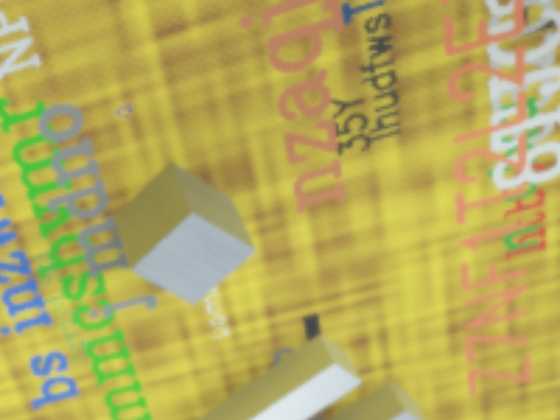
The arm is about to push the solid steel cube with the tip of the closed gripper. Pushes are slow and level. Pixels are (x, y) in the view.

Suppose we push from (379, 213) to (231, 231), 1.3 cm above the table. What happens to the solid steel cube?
It slides along with almost no turn.
